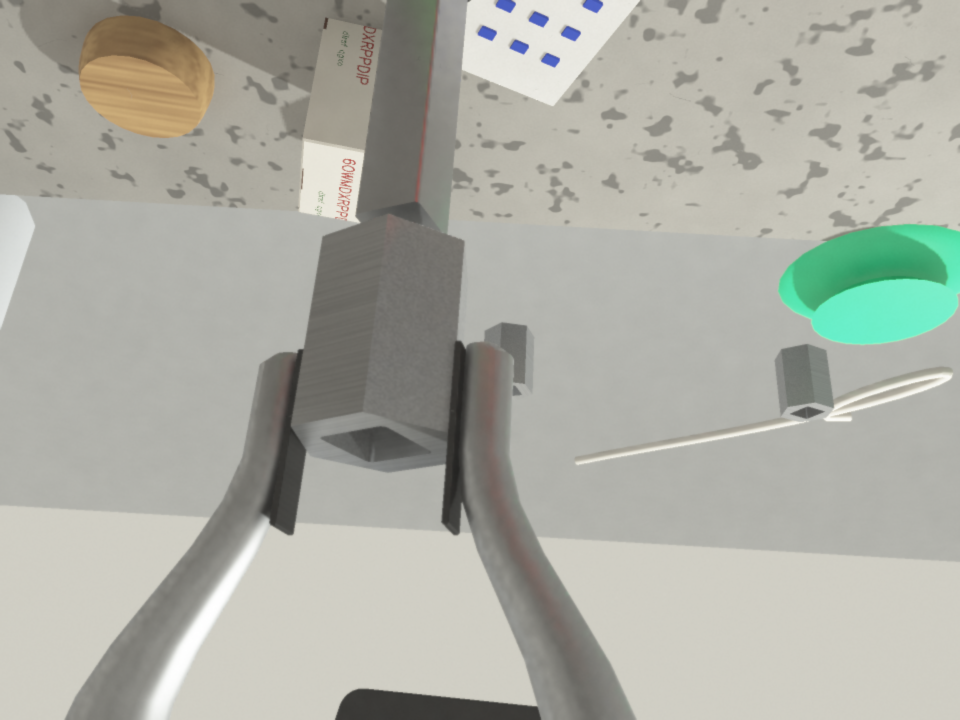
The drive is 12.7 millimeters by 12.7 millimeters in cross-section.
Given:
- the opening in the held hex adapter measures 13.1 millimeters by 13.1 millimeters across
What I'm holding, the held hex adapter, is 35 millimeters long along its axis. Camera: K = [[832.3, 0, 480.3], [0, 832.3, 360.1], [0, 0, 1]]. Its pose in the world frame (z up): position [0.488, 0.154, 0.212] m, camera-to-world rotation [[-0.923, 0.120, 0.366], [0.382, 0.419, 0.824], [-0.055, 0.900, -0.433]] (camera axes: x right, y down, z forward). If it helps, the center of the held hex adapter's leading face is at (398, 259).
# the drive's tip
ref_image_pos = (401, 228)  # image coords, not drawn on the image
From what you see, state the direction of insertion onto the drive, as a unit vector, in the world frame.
[0.00, 0.00, -1.00]

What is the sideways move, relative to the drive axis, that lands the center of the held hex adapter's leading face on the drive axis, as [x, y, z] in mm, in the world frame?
[0.0, 0.0, 0.0]

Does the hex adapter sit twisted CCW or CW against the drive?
It sits twisted 9° CCW.

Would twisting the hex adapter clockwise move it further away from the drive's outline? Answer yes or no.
No

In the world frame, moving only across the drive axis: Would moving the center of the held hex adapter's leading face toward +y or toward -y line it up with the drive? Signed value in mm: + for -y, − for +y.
0.0

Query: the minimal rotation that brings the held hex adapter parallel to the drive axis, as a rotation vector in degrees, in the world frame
[0, 0, 0]
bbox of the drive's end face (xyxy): [353, 200, 448, 252]
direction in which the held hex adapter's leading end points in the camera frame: [0.06, -0.90, 0.43]
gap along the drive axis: 6.6 mm
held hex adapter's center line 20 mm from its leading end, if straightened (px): (386, 362)
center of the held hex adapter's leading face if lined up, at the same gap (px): (398, 259)
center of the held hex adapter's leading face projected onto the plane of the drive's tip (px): (401, 227)
